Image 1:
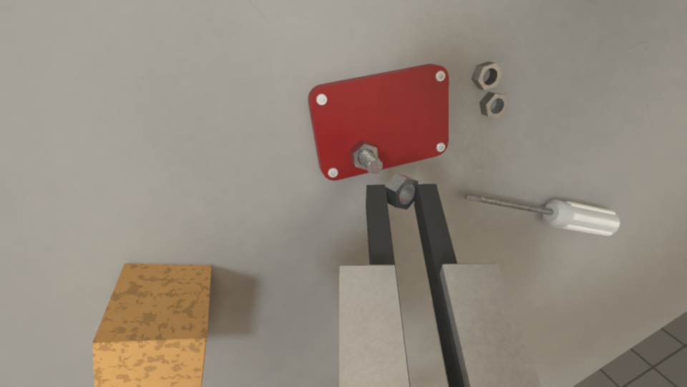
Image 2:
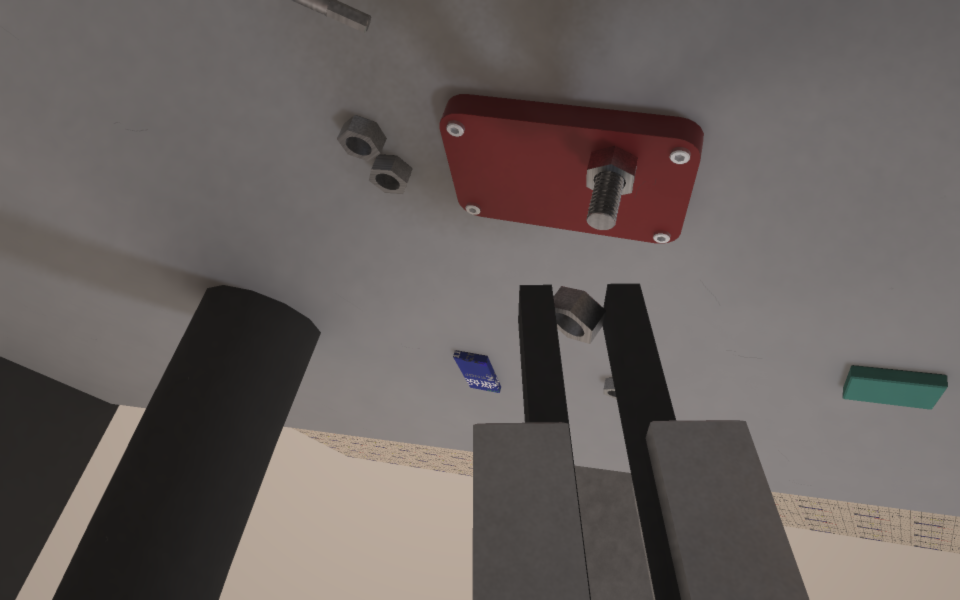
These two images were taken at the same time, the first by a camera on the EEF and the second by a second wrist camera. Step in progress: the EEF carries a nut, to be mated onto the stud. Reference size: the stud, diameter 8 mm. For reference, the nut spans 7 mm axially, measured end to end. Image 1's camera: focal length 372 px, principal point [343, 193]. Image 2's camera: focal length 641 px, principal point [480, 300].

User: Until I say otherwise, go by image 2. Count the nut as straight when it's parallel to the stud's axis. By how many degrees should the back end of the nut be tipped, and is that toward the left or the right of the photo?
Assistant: 20°, toward the right.

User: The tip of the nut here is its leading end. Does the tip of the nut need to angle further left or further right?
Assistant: Further left

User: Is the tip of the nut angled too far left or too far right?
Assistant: Too far right
